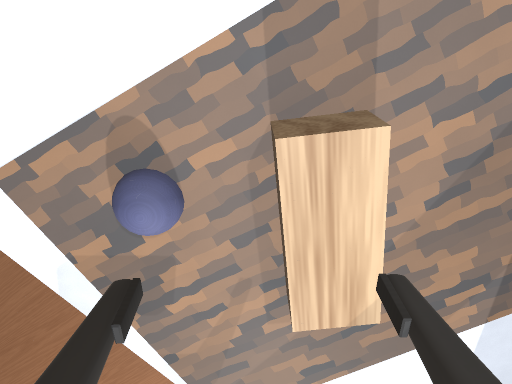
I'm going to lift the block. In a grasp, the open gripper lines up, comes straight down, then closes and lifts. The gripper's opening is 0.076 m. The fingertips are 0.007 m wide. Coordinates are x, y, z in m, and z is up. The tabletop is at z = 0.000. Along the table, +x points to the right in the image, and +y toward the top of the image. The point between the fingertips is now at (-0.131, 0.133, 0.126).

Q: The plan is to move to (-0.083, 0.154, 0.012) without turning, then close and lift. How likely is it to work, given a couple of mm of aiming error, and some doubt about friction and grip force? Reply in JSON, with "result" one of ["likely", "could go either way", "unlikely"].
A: {"result": "could go either way"}

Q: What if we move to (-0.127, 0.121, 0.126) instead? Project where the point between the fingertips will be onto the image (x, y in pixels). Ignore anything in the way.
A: (274, 310)
